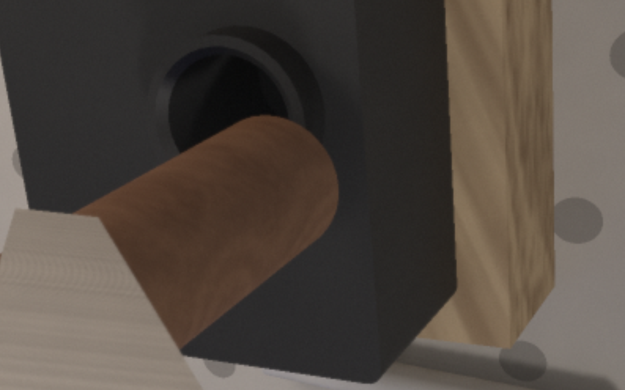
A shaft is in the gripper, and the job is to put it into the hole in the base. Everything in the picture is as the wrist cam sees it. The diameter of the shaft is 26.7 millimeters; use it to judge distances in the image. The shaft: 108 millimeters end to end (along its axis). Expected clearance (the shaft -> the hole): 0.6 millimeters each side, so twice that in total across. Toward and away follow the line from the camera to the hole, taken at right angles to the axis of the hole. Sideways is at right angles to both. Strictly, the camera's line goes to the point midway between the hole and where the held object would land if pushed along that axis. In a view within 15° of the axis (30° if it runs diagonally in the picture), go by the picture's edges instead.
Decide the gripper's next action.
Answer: Move the shaft 15.1 mm up in the image and 10.1 mm away from the camera. Then guide it straight in.
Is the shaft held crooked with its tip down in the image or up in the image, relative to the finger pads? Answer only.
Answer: Up
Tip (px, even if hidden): [276, 181]
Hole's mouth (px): [221, 124]
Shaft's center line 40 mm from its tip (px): [165, 255]
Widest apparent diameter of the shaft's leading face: 119 px
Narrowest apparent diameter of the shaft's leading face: 103 px
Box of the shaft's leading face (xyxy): [223, 123, 332, 236]
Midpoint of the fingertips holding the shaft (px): [40, 319]
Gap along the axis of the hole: 9.6 mm
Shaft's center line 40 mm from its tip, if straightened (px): [165, 255]
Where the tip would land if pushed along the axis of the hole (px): [298, 166]
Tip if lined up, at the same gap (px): [197, 137]
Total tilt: 0 deg
